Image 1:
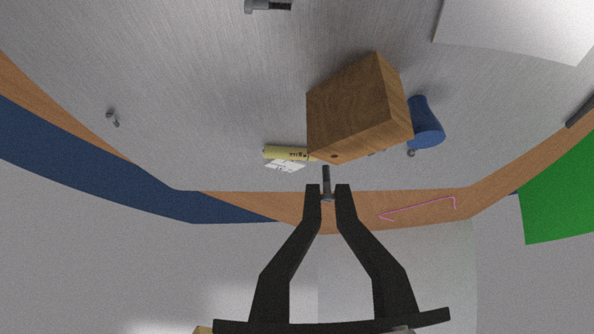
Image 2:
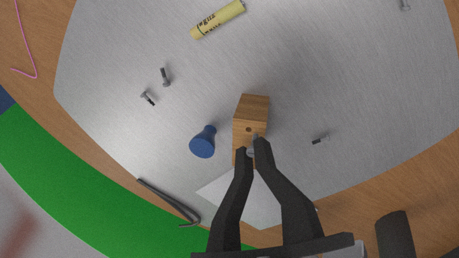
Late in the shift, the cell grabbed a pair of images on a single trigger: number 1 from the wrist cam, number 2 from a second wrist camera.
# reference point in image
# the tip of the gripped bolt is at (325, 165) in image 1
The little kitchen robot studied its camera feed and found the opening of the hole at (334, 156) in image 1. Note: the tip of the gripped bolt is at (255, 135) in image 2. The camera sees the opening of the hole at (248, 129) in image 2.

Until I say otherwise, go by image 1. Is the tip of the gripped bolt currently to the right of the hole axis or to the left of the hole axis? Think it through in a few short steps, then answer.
Tip at (325, 165), hole at (334, 156)
Gap along the axis ≈ 6.5 mm
Pushed straight in, it lands at (325, 153)
Its miss has a component of 8.8 px to the left
Scale that way ≈ 1.97 px/mm
Offset = 8.8 / 1.97 = 4.5 mm
Final answer: left

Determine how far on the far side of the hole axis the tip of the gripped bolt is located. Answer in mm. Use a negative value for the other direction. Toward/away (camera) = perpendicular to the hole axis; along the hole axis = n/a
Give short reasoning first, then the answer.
Image 1: tip at (325, 165), hole at (334, 156)
Image 2: tip at (255, 135), hole at (248, 129)
Let g be the gap along the axis, d the offset away from image 1's camera, and s the offset to the right in image 1
s ≈ -4.4 mm
In image 1 it looks 4.5 mm out along the axis: 0.92 g + 0.39 d + 0.01 s = 4.5
In image 2 it looks 5.5 mm across the axis (right is positive): -0.84 d - 0.54 s = 5.5
Solving: g = 6.5 mm, d = -3.7 mm
Final answer: -3.7

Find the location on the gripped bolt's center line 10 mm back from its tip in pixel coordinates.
(326, 185)

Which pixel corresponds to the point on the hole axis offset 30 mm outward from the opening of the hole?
(336, 214)

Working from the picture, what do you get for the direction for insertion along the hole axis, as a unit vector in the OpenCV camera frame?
[0.00, -0.93, 0.36]

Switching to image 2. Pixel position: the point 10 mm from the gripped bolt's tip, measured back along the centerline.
(253, 145)

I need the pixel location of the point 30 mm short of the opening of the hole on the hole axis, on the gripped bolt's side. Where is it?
(241, 160)

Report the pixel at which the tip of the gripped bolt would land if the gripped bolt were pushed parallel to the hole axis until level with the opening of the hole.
(256, 129)

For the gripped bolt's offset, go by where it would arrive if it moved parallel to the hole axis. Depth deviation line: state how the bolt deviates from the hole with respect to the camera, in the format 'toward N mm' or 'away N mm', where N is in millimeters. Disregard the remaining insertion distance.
toward 1.5 mm
